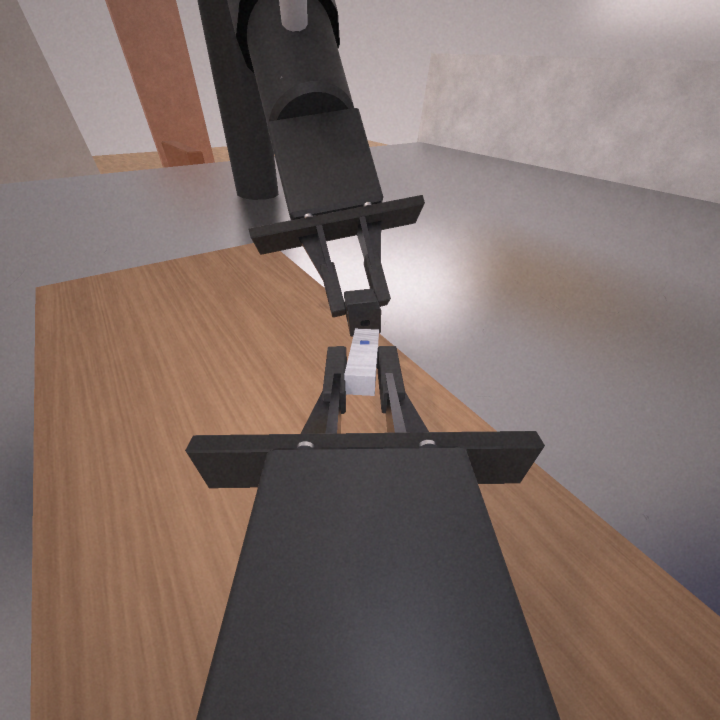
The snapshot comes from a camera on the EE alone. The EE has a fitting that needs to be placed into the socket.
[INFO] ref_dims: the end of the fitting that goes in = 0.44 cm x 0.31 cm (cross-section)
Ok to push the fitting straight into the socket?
Not yet. Swing the fitting's rear end 11° right and 12° farther from the camera, pivoting on its tip. Roll it 2° counterclockwise, as seen from its rear end. Then push it straight in.

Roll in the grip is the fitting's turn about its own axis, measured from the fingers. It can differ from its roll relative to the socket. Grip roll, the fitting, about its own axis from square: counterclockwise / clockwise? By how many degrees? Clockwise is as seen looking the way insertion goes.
Unclear from this view: probably between 22° clockwise and 12° counterclockwise. A closer look or another angle would help.

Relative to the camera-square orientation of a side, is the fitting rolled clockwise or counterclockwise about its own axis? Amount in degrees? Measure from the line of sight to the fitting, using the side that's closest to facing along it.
Hard to tell from this view: somewhere between 8° clockwise and 26° counterclockwise. I'd look again from closer, or from another side.

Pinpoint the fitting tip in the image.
[367, 331]

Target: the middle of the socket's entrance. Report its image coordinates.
[365, 323]

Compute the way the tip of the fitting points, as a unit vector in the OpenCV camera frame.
[0.09, -0.53, 0.84]

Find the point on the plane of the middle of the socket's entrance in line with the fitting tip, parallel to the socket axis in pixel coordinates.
[365, 322]

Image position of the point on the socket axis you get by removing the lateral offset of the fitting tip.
[367, 331]

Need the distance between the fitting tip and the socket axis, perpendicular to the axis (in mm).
0 mm
